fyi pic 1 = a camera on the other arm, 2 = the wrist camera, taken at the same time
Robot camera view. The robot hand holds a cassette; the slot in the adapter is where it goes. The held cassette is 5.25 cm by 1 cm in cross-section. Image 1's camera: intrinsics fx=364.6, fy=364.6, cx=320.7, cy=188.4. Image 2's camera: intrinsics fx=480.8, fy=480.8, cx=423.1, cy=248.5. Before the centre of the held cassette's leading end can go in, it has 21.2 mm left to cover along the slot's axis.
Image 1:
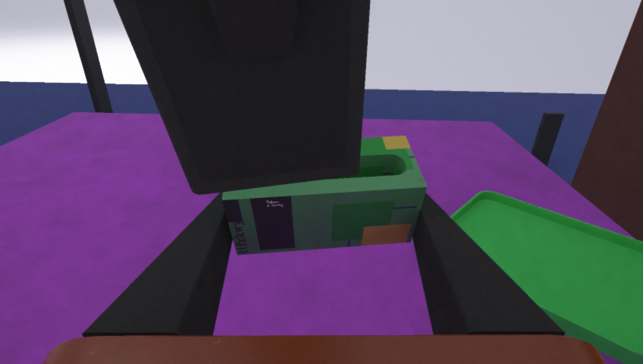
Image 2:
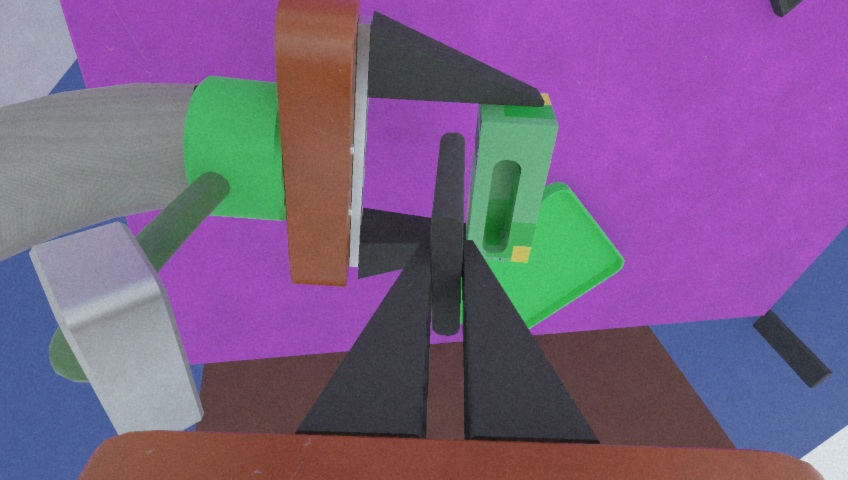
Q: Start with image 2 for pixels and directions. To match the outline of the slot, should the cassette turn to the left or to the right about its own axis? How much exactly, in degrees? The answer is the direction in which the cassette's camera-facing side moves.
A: Right, 3°
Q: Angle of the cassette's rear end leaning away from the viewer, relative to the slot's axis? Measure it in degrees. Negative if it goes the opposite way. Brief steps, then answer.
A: Leading end at [451, 189]
50 mm back along its center line: [447, 264]
If it were straight, that would be at [448, 267]
The difference has a component of 3.8 px toward the viewer
At about 2.16 px/mm, that's 3.8 / 2.16 = 1.8 mm
Its rear end leans asin(1.8 / 50) = 2° that way, so its leading end points away from the viewer
So: -2
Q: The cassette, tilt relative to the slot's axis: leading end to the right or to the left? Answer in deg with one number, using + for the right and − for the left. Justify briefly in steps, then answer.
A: Leading end at [451, 189]
50 mm back along its center line: [447, 264]
If it were straight, that would be at [448, 267]
The difference has a component of 0.7 px to the left
At about 2.88 px/mm, that's 0.7 / 2.88 = 0.2 mm
Its rear end leans asin(0.2 / 50) = 0° that way
So: 0
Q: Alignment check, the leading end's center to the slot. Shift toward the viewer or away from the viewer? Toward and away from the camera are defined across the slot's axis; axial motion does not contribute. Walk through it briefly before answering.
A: Image 2: leading end at [451, 189], slot at [500, 210]
Image 1: leading end at [276, 175], slot at [338, 167]
Let g be the gap along the axis, d the offset away from image 2's camera, and s the offset to the right in image 2
s ≈ -21.8 mm
In image 2 it looks -10.9 mm out along the axis: 0.58 g + 0.81 d + 0.06 s = -10.9
In image 1 it looks -19.3 mm across the axis (right is positive): 0.96 d - 0.29 s = -19.3
Solving: g = 20.7 mm, d = -26.7 mm
So: Away
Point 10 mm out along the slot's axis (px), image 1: [339, 148]
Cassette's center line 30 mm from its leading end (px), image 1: [262, 89]
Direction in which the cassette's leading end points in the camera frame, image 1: [0.03, 0.70, 0.72]
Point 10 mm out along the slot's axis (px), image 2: [501, 222]
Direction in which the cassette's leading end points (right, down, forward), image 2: [0.08, -0.61, 0.79]
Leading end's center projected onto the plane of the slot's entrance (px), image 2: [452, 164]
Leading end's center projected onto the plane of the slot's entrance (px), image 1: [281, 218]
